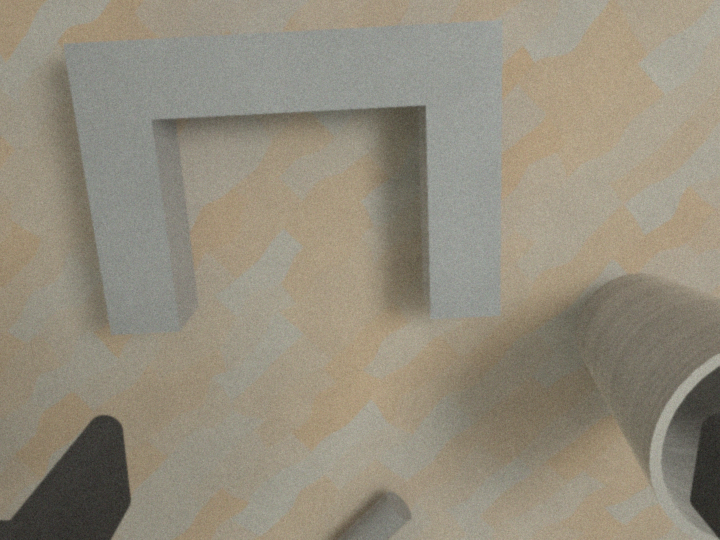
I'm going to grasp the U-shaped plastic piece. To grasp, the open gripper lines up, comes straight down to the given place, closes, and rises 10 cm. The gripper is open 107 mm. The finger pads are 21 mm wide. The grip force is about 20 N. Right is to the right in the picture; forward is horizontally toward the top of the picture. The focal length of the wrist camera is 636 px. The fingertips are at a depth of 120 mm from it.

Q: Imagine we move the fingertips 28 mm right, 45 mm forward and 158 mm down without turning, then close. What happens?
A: It's held firmly, and lifts cleanly.

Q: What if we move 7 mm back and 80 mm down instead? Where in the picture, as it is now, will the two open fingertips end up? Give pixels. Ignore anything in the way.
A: (218, 339) and (561, 338)
